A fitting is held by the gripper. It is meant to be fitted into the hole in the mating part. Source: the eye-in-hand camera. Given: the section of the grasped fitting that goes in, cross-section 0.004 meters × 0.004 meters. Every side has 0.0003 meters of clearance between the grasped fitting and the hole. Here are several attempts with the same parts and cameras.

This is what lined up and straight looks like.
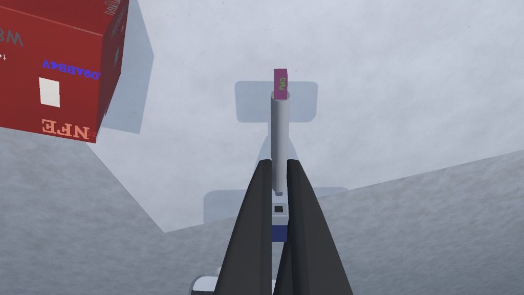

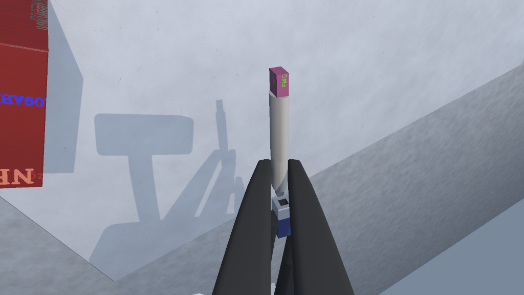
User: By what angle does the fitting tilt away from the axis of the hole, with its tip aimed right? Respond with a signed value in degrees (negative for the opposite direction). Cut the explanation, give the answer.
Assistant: 0.0
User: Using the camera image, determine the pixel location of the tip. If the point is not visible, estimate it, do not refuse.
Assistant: [279, 195]

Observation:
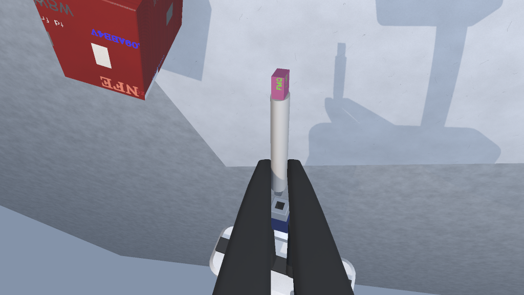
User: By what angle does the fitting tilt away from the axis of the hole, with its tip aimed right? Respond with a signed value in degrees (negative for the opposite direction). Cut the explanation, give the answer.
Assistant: -5.4
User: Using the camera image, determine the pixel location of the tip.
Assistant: [278, 194]

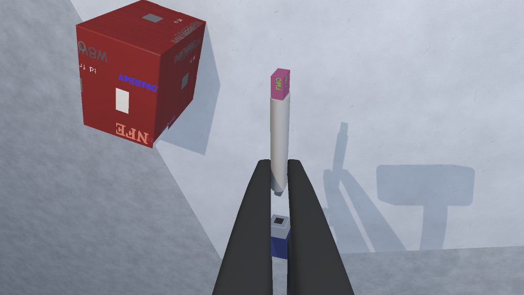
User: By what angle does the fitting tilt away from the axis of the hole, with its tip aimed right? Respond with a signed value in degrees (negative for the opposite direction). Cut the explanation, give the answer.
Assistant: -3.4
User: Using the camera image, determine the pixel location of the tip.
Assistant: [278, 194]

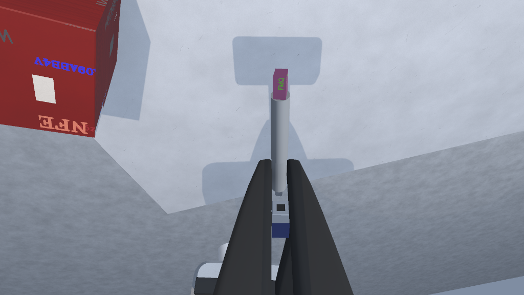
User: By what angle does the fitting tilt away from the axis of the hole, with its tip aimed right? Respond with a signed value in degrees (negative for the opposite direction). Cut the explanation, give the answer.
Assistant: -0.3
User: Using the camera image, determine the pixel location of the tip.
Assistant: [278, 194]

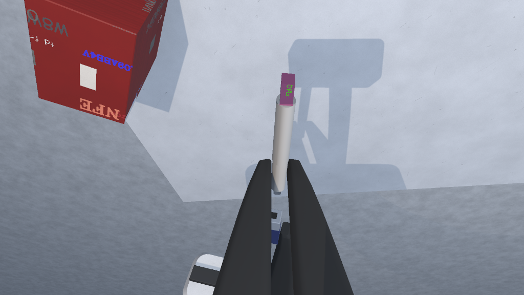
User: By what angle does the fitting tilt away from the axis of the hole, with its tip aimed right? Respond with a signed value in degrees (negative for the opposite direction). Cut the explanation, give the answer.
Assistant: -0.4
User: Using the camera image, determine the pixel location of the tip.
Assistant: [277, 192]
